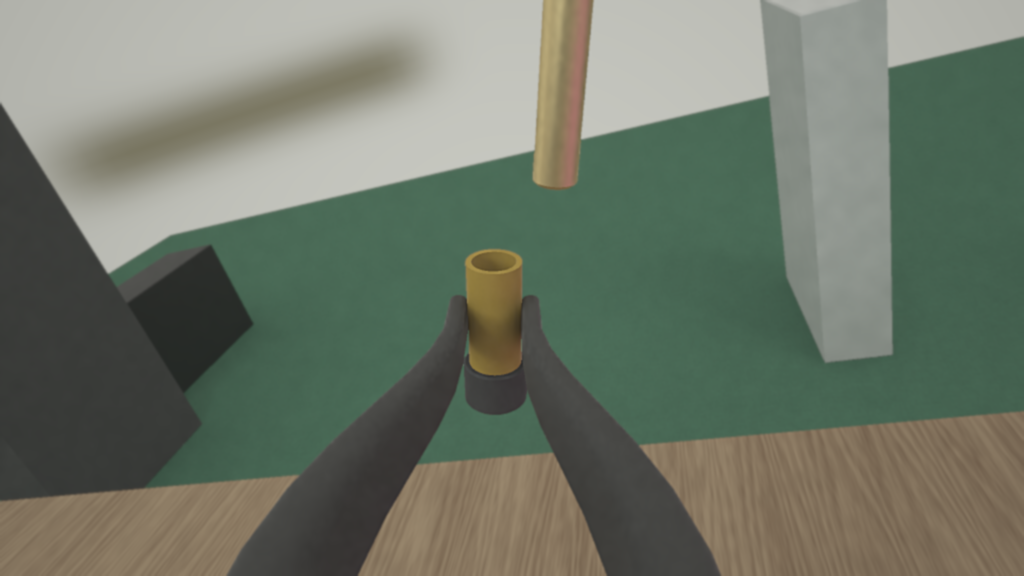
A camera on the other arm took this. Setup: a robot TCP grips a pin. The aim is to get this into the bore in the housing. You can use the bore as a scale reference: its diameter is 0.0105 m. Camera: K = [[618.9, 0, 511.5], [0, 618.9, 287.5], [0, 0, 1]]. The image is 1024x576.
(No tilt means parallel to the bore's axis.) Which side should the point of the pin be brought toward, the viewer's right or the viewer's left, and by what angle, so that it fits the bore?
The viewer's right, 2°

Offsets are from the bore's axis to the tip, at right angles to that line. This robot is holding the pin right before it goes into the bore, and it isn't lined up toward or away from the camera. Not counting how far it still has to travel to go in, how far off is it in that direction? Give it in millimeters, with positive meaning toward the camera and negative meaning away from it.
+5 mm

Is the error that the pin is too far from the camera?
No

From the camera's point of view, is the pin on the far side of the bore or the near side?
The near side

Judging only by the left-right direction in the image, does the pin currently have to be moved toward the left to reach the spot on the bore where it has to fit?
Yes
